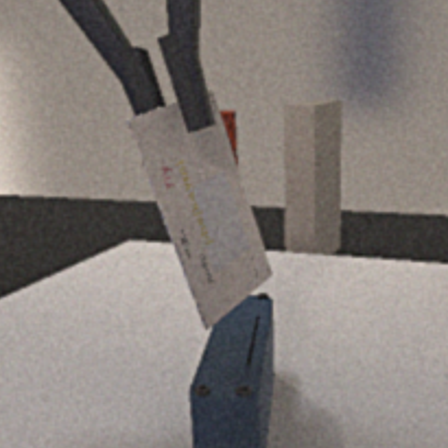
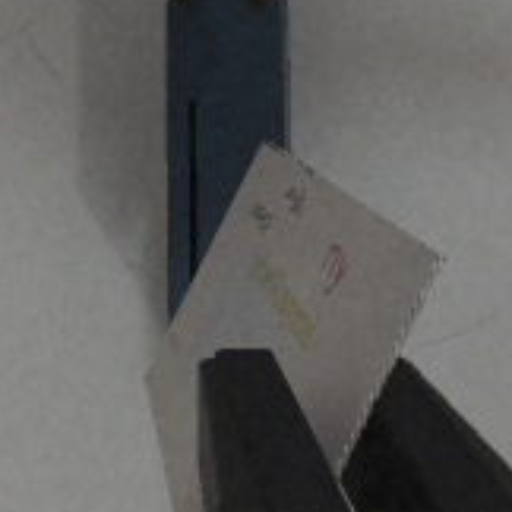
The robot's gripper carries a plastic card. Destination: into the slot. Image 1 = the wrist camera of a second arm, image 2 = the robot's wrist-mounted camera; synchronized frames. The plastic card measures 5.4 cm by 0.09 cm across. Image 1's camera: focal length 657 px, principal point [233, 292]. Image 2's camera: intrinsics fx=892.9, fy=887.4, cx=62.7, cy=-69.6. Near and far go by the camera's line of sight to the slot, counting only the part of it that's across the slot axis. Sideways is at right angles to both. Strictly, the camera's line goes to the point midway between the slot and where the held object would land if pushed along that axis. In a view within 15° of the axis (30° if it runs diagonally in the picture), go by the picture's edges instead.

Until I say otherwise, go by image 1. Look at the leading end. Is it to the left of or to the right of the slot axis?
left
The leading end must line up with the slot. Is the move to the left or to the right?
right
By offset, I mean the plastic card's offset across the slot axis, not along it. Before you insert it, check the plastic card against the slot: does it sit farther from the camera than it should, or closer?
Farther
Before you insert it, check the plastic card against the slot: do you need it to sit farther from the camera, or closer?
Closer
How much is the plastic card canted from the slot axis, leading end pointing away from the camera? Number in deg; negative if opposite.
0
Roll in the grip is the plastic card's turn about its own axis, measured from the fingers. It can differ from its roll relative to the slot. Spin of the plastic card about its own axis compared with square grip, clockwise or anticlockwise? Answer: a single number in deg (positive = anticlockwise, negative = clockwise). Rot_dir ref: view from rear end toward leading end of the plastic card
-28
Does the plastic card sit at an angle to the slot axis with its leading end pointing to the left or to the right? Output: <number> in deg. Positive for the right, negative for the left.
16
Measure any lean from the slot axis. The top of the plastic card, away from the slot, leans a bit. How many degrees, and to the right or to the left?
16° to the left
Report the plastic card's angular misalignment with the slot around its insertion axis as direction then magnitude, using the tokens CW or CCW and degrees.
CW 28
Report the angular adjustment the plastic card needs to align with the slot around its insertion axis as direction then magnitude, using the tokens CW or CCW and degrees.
CCW 28
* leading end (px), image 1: [241, 301]
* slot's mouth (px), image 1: [253, 338]
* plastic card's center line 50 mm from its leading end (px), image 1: [203, 190]
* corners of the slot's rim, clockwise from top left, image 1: [256, 316], [259, 316], [250, 365], [245, 365]
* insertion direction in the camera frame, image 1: [0.04, 0.95, 0.32]
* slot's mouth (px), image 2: [193, 222]
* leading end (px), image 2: [206, 257]
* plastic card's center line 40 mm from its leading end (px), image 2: [247, 328]
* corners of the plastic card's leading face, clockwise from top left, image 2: [261, 144], [265, 146], [151, 372], [147, 370]
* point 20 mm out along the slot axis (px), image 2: [179, 248]
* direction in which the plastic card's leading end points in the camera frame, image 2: [0.00, 0.08, 1.00]
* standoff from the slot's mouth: 16 mm
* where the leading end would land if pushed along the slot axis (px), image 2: [215, 235]
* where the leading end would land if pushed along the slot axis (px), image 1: [242, 336]
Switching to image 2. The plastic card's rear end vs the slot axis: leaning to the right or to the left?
right
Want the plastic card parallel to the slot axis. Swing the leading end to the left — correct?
no
